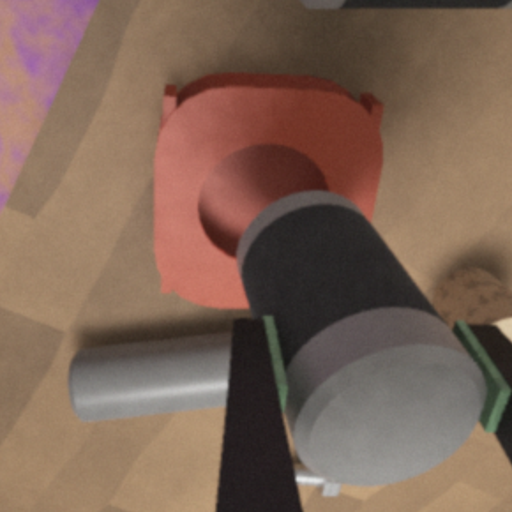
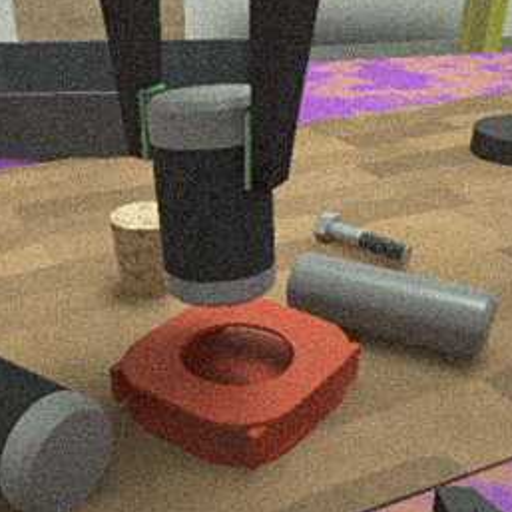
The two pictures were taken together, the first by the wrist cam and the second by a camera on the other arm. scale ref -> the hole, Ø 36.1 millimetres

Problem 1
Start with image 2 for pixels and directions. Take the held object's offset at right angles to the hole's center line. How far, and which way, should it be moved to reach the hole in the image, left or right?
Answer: 5 mm right

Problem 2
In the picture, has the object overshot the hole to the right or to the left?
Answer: It has overshot to the left.

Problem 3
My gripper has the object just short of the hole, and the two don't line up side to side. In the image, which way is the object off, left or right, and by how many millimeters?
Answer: Left, 5 mm

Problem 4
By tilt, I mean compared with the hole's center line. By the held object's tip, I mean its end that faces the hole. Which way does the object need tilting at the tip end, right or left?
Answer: Left

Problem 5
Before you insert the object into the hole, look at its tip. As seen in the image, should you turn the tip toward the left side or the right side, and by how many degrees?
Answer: The left side, 3 degrees

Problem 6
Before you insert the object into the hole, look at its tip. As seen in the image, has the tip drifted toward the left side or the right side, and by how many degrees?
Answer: The right side, 3 degrees

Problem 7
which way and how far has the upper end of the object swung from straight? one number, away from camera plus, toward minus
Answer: +6°

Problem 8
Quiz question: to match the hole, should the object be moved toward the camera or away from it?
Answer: Toward it

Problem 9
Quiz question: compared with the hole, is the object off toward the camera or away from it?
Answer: Away from it
